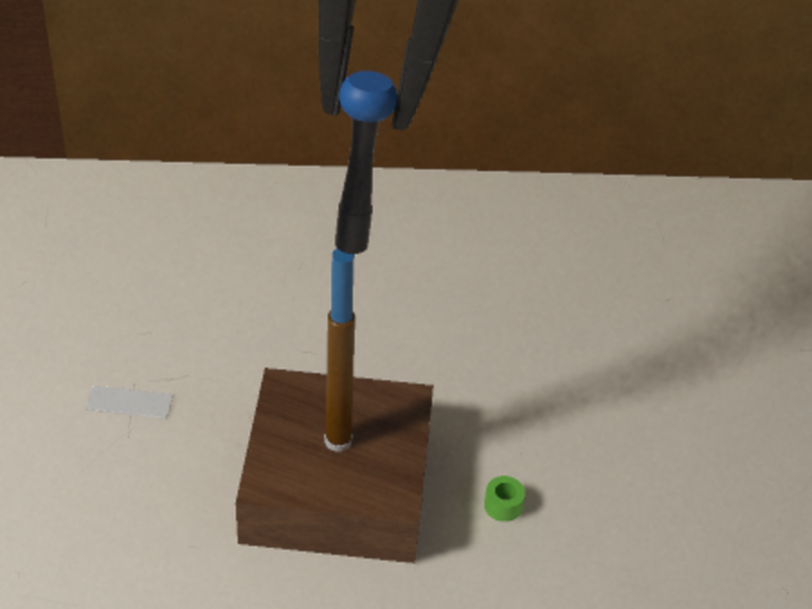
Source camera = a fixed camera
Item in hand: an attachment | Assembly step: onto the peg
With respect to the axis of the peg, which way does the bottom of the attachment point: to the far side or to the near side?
near side
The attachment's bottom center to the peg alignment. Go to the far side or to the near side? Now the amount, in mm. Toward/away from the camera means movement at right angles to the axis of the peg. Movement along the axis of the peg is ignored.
1 mm to the far side
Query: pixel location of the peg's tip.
[343, 254]
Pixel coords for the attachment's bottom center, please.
[351, 245]
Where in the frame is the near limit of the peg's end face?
[342, 262]
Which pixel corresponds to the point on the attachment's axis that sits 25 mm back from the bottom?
[357, 193]
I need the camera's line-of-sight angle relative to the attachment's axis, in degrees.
56
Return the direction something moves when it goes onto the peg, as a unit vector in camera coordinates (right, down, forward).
[-0.03, 0.68, 0.73]
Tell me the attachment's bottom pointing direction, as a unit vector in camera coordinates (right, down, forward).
[-0.11, 0.79, 0.61]
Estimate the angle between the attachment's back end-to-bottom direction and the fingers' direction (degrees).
17
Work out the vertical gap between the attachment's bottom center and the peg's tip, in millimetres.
7
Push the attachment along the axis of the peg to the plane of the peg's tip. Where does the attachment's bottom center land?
[350, 257]
